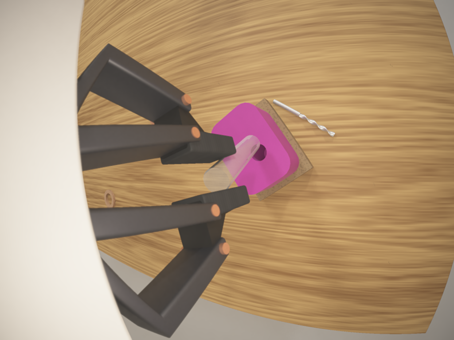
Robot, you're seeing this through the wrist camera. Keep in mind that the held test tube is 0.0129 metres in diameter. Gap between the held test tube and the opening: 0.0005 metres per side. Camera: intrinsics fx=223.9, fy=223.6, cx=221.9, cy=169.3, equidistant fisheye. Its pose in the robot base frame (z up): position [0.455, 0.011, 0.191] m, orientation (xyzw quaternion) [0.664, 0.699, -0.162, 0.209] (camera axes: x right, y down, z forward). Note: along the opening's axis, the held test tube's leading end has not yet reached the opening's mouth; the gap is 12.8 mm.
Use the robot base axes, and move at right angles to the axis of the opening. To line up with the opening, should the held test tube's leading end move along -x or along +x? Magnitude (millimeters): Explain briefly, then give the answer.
Move toward the bottom of the picture ≈ 6.5 mm, along [1.00, -0.07, 0.00]
Move to the far side ≈ -1.2 mm, along [-0.07, -1.00, 0.00]
x: 6.5 × 1.0 + -1.2 × -0.07 = 6.6 mm
Final answer: +x, 6.6 mm
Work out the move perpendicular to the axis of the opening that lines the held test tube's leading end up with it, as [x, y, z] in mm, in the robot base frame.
[6.6, 0.7, 0.0]
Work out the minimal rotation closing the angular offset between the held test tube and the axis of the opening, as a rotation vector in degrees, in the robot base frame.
[10, -17, 0]
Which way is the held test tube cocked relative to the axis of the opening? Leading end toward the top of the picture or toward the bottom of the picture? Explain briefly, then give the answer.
Leading end at [251, 143]
50 mm back along its center line: [231, 165]
If it were straight, that would be at [215, 138]
The difference has a component of 25.2 px toward the bottom of the picture
At about 1.83 px/mm, that's 25.2 / 1.83 = 13.8 mm
Its back end leans asin(13.8 / 50) = 16° that way, so its leading end points toward the top of the picture
Final answer: Up
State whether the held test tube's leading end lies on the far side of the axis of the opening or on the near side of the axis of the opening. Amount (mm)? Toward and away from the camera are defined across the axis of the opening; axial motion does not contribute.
Far side, 1.2 mm
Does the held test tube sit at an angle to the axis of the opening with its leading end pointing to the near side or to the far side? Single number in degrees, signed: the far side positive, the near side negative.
11
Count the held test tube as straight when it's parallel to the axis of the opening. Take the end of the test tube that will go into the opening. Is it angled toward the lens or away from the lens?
Away from the lens
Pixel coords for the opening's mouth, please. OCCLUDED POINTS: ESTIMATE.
[258, 152]
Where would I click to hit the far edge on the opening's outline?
[250, 151]
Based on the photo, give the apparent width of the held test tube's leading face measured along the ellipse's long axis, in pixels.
16 px
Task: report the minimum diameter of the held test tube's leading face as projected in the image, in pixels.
15 px
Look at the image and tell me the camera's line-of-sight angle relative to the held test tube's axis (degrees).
19°
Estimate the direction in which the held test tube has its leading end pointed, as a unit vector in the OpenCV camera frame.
[0.34, -0.35, 0.87]
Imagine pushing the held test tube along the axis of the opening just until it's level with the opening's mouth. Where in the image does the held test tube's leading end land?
[258, 144]
